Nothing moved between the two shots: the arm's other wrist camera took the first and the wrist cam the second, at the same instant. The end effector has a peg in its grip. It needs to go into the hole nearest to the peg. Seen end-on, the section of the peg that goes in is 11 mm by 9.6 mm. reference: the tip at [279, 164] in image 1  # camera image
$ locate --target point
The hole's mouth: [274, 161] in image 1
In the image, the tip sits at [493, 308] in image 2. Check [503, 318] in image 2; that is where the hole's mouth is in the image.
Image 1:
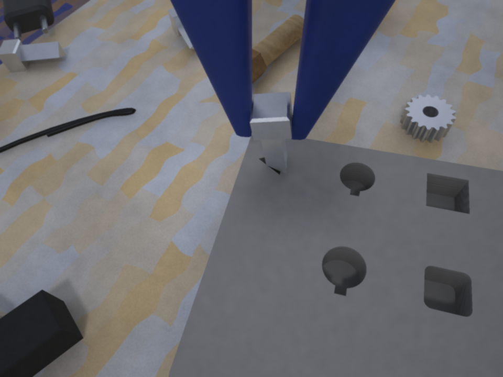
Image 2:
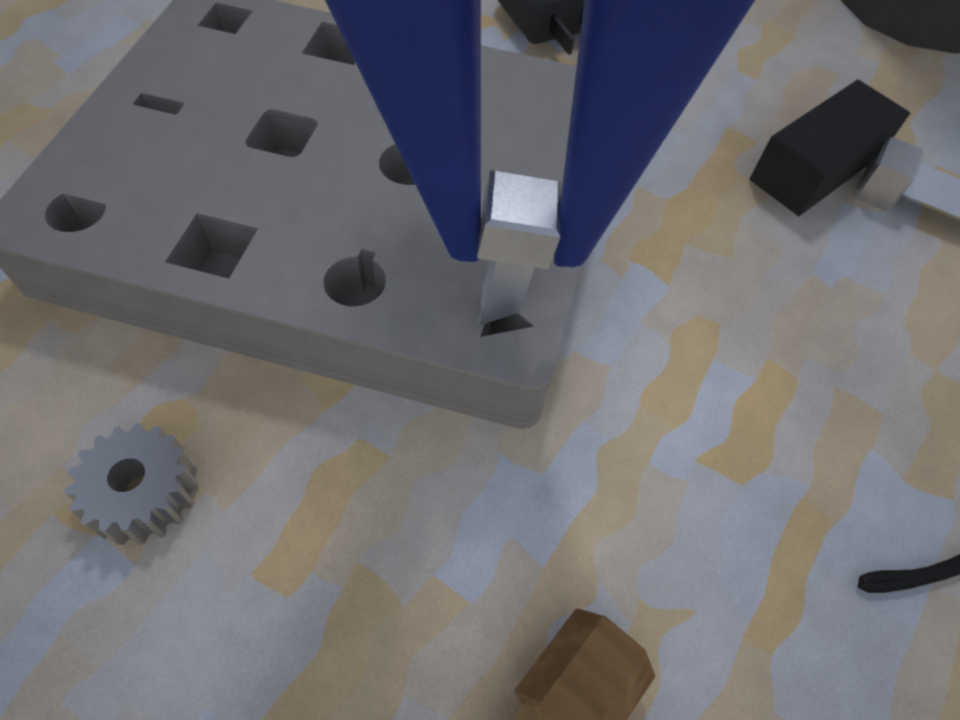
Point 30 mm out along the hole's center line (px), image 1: [273, 117]
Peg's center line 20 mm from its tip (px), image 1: [275, 136]
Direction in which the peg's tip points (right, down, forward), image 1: [0.16, 0.53, 0.83]
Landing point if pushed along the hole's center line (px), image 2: [493, 310]
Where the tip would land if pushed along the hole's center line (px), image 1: [279, 165]
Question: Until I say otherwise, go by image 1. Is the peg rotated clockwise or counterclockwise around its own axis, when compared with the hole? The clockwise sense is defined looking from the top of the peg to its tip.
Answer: Counterclockwise
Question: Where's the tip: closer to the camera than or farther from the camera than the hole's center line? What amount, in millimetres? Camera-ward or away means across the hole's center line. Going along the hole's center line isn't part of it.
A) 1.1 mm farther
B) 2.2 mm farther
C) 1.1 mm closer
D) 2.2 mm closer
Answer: D
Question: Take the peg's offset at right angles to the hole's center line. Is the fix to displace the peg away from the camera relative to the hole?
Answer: Yes
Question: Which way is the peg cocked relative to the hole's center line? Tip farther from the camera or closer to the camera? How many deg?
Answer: 0°
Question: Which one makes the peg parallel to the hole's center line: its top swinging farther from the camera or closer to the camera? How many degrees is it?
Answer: 0°
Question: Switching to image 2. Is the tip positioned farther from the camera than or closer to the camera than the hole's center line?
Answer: Farther
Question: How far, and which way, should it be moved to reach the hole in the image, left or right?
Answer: 2.6 mm right
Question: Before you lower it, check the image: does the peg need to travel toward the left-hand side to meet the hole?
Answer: No
